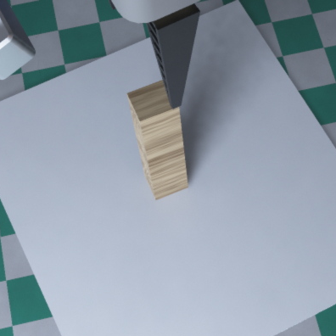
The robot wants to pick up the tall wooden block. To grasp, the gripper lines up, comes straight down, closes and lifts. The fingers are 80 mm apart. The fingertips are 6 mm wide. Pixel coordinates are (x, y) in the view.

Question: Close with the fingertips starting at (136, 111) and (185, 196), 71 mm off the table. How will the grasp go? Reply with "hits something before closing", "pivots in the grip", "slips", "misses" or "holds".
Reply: holds
